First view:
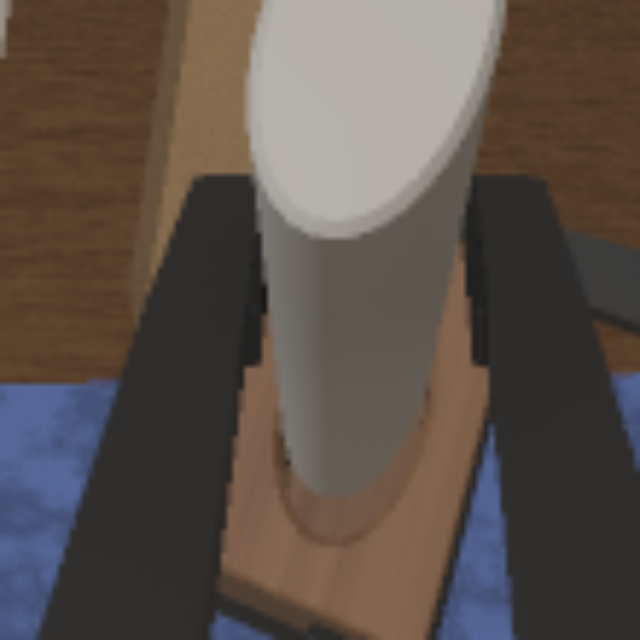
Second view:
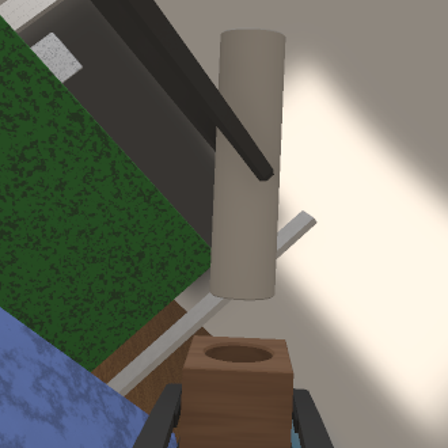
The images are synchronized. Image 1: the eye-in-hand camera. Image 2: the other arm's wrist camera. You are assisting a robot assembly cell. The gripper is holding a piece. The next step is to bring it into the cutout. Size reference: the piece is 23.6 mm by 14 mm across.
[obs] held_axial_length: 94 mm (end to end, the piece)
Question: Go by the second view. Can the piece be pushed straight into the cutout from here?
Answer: Yes. It's lined up and straight, so push it straight in.
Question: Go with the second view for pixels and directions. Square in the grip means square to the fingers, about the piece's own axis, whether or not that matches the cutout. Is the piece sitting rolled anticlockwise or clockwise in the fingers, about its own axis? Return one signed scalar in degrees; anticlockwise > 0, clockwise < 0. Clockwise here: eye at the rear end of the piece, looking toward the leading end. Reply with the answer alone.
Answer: -19
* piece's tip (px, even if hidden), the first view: (361, 357)
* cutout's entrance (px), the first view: (358, 400)
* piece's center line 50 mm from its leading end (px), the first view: (369, 220)
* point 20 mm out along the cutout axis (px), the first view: (360, 361)
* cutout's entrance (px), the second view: (238, 351)
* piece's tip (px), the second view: (242, 294)
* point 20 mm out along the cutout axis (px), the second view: (241, 296)
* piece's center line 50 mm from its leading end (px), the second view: (247, 156)
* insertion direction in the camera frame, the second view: [-0.04, 1.00, -0.01]
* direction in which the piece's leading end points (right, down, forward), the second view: [-0.04, 1.00, 0.00]
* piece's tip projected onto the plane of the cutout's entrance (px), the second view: (239, 351)
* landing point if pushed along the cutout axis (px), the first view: (359, 397)
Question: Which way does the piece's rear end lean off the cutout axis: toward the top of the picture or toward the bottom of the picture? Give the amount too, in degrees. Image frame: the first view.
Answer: 0 deg
